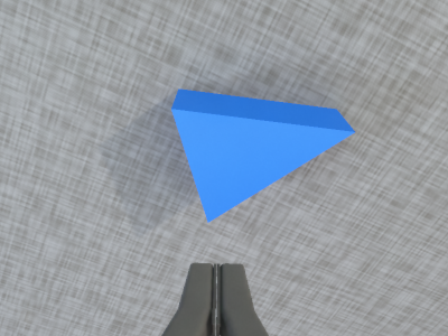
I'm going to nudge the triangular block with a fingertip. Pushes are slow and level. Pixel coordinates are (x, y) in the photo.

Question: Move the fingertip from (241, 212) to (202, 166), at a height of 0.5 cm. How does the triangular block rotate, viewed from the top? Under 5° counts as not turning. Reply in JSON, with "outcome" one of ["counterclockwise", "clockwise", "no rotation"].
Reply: {"outcome": "clockwise"}
